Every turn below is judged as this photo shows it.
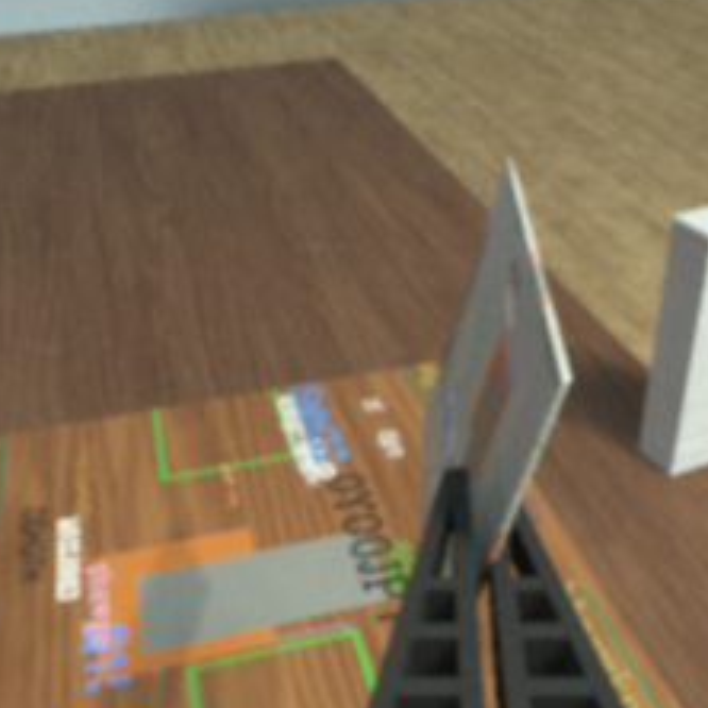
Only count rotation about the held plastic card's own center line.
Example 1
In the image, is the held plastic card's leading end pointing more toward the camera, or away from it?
away

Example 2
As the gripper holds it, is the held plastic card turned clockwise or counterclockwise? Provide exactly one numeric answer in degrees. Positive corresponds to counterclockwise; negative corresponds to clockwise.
-16
